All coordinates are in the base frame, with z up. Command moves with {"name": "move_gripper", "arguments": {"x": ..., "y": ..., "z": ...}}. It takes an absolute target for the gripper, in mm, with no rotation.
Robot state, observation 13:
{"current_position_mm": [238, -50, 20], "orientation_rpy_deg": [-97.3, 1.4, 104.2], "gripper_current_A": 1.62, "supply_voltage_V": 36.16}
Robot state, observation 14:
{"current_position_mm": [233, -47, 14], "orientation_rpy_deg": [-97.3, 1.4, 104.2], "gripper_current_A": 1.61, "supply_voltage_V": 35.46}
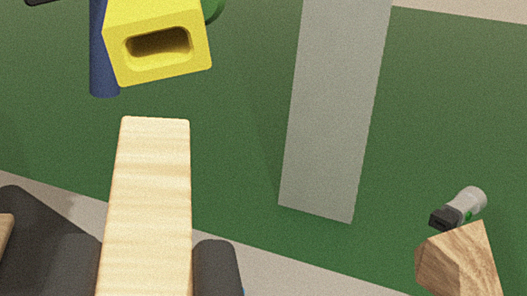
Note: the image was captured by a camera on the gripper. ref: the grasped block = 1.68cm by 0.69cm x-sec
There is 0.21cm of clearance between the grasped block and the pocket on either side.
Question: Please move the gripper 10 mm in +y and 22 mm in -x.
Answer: {"name": "move_gripper", "arguments": {"x": 211, "y": -37, "z": 14}}

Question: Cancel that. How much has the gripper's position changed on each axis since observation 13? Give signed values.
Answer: [-5, 3, -6]
